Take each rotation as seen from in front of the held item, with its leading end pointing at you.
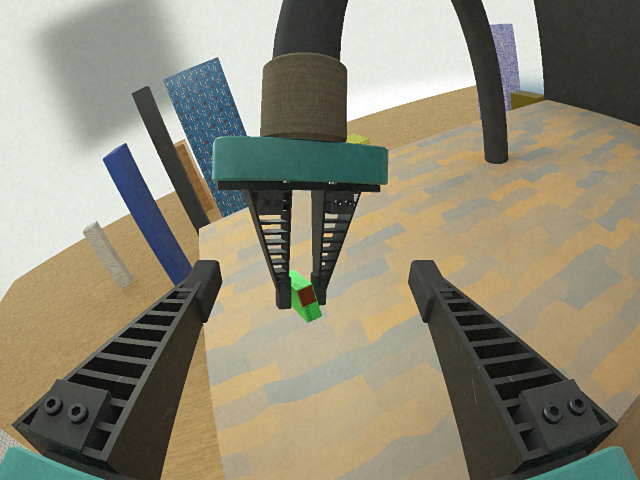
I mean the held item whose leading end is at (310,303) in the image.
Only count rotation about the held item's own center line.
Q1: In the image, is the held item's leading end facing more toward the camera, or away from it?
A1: toward

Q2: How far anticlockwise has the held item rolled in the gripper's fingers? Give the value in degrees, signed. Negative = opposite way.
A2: 19
